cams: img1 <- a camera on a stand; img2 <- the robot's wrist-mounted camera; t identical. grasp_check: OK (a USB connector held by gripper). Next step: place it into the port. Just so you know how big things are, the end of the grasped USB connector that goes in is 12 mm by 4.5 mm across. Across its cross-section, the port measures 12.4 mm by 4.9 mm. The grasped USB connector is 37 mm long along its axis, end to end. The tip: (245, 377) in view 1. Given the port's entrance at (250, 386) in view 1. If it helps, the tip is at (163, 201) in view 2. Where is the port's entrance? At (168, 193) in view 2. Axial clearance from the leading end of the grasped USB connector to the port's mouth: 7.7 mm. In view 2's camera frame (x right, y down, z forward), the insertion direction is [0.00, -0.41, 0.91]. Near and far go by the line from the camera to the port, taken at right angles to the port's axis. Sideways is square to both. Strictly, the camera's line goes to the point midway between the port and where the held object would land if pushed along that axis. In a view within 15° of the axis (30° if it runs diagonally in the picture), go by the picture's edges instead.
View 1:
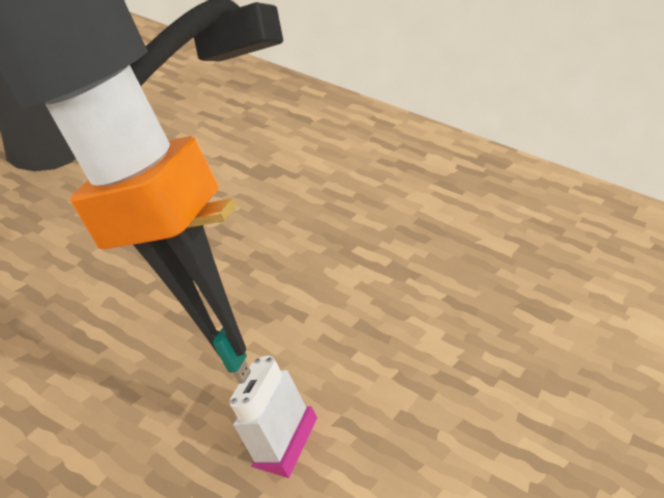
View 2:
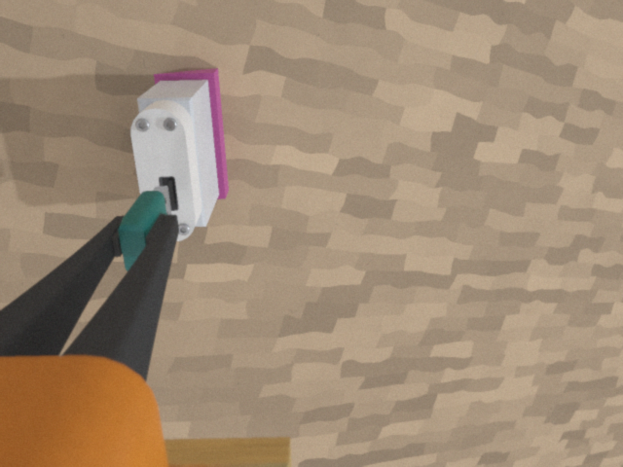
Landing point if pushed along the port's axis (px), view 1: (250, 386)
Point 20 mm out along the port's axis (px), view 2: (155, 215)
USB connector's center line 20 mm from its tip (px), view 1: (232, 354)
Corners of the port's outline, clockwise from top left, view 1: (250, 380), (256, 379), (249, 392), (243, 393)
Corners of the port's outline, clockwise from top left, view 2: (159, 177), (173, 177), (177, 209), (164, 209)
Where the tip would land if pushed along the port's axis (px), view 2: (168, 193)
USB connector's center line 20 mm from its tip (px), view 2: (149, 225)
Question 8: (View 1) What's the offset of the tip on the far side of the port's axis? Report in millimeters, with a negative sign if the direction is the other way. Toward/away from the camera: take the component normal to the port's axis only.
0.0
